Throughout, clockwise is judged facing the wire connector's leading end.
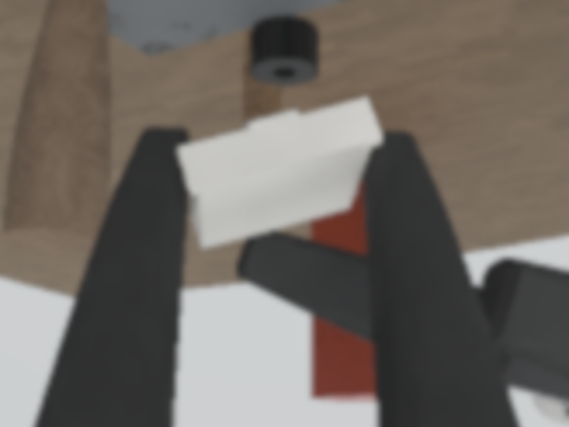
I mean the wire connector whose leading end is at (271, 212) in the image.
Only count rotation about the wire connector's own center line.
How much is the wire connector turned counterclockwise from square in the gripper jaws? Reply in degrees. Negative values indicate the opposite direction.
-18

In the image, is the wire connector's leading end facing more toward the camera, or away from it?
away
